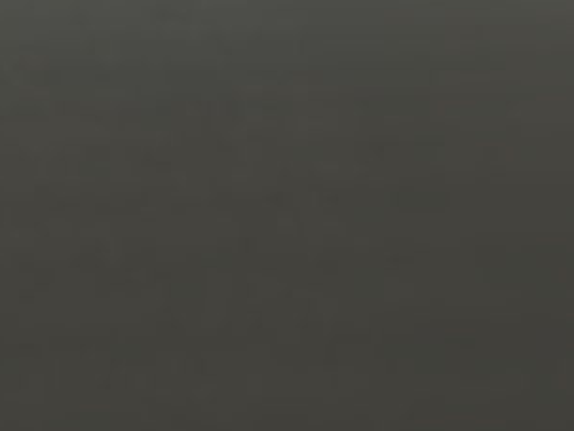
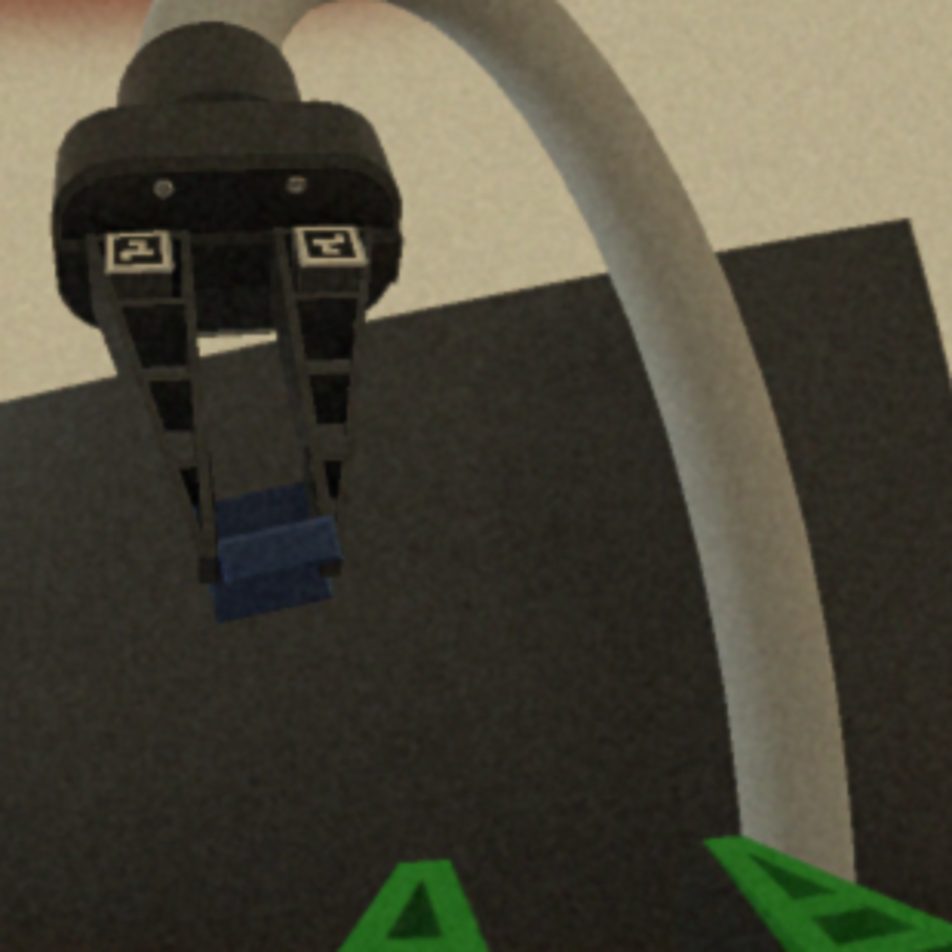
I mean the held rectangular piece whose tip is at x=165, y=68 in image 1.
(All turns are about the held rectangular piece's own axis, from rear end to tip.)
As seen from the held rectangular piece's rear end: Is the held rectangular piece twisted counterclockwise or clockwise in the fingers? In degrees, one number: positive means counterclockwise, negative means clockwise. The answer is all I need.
-9
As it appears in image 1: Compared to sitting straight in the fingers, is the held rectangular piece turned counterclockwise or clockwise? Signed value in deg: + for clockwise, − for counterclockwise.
9
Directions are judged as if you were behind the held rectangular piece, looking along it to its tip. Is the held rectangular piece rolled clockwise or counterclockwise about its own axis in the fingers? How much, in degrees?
9° clockwise
